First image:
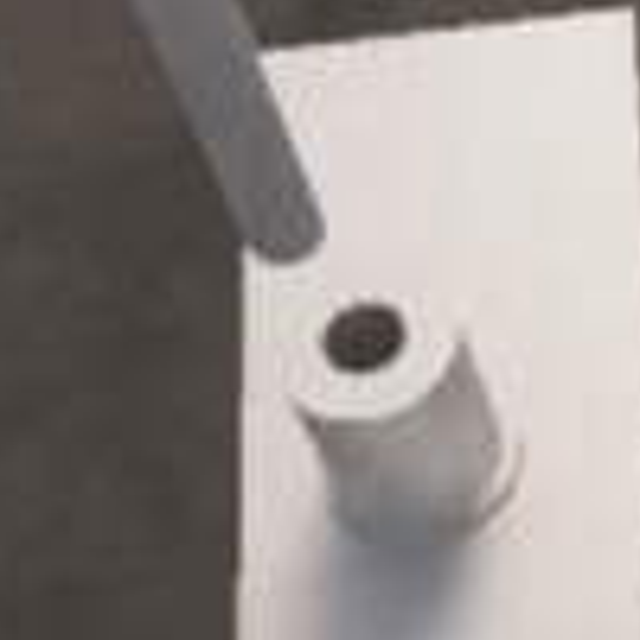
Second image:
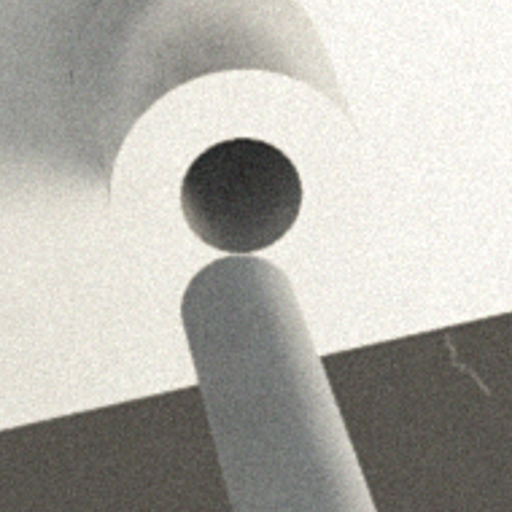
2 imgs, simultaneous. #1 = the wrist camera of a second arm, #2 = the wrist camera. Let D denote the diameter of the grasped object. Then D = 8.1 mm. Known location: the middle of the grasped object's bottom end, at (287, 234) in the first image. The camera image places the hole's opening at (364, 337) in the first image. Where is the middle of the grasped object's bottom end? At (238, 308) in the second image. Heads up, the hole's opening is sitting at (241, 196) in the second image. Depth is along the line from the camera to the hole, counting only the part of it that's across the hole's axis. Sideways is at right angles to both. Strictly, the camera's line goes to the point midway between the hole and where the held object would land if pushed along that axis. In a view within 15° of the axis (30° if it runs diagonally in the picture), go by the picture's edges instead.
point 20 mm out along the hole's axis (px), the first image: (322, 247)
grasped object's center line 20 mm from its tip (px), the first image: (240, 124)
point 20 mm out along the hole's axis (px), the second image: (265, 290)
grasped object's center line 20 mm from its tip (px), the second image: (276, 426)
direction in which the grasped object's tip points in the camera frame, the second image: [-0.11, -0.40, 0.91]
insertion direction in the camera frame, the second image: [-0.07, -0.40, 0.91]
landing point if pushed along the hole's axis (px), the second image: (208, 178)
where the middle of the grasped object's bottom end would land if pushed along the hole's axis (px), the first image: (346, 356)

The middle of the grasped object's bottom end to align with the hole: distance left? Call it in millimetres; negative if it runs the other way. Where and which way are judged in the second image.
-2.1

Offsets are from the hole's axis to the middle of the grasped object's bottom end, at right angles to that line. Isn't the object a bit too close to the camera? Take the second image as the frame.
Yes

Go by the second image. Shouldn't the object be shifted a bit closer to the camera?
No

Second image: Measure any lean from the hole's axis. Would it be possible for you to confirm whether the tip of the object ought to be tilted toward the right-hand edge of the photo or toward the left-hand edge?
It ought to be tilted toward the right-hand edge.

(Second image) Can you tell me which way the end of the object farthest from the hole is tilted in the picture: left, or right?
Right

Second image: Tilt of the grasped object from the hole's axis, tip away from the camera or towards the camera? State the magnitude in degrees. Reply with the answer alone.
1° towards

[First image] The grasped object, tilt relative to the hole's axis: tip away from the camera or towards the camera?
towards

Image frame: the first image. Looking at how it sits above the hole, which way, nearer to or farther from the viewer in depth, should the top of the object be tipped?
Toward the viewer
